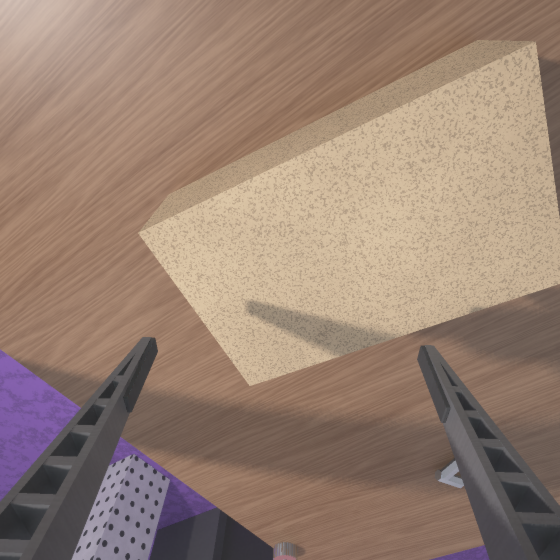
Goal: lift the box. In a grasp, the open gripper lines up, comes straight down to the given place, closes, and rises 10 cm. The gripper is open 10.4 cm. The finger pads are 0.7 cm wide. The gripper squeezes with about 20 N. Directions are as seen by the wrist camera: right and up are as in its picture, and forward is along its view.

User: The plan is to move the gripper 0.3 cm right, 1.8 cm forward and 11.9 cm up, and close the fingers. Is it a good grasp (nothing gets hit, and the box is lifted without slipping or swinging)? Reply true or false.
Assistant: false
